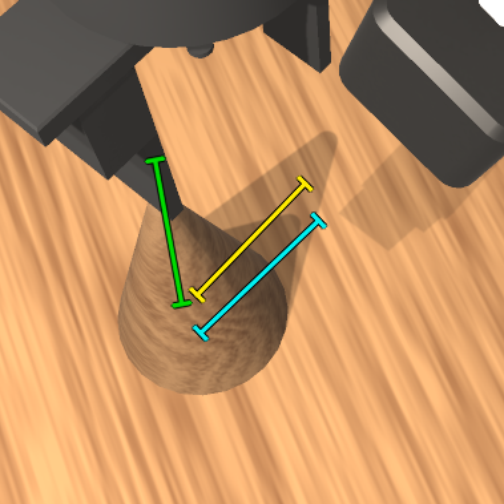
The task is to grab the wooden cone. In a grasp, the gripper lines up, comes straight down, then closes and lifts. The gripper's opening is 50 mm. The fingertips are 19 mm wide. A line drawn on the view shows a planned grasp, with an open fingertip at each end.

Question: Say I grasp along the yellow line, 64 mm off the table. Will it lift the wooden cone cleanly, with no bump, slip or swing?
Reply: No
